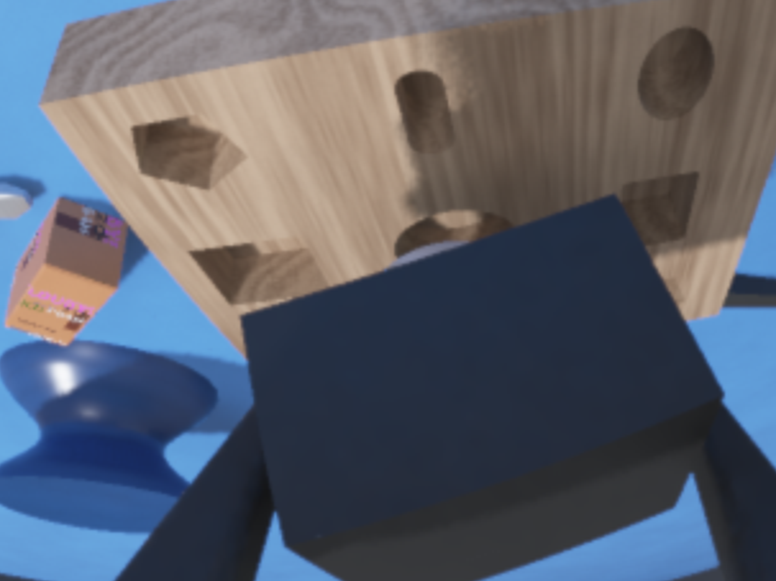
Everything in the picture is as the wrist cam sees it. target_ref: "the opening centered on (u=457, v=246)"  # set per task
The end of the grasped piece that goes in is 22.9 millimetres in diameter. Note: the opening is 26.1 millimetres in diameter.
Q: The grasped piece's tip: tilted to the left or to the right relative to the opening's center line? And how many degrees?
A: 11° left
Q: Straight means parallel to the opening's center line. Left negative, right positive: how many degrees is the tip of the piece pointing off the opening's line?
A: -11°
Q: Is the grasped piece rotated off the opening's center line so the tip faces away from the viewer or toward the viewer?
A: away
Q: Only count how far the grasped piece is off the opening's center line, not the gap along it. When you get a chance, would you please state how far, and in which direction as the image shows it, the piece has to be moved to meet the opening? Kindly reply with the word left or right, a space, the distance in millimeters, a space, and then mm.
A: right 4.9 mm
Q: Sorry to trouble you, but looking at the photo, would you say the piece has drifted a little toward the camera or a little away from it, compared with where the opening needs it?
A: toward
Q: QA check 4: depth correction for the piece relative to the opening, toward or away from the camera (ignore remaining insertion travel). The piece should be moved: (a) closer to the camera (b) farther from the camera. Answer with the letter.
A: b
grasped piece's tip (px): x=434, y=282
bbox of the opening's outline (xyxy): [394, 210, 519, 277]
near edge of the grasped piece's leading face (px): x=428, y=245
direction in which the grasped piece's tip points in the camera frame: [-0.32, -0.69, 0.65]
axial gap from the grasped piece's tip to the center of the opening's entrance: 20.3 mm
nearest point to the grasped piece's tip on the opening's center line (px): x=468, y=335
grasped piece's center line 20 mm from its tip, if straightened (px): x=446, y=394
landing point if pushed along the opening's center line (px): x=424, y=184
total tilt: 12°
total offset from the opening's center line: 23.2 mm
